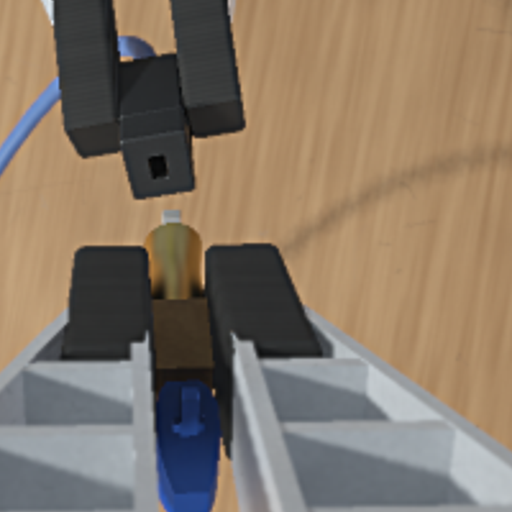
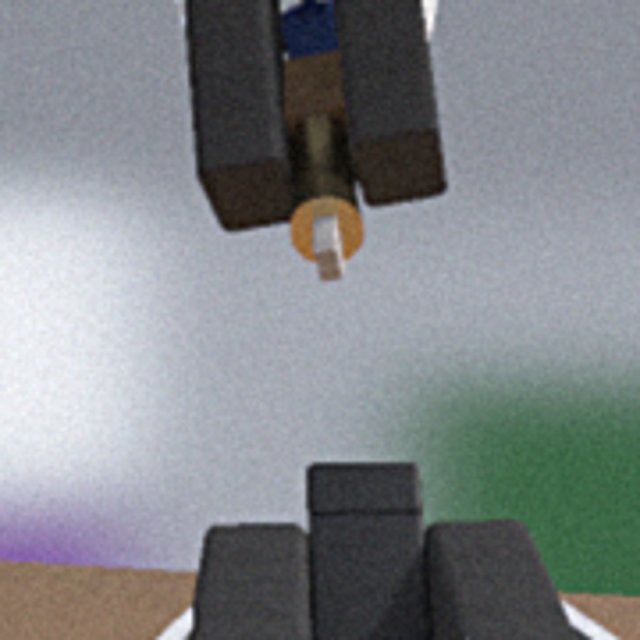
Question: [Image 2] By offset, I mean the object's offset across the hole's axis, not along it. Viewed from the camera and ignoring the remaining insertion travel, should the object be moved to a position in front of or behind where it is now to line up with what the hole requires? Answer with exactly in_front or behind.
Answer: behind

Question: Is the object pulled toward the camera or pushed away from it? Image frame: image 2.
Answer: pulled

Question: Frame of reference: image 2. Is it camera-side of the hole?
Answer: Yes.

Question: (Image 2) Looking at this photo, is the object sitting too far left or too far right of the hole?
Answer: It's sitting too far left.
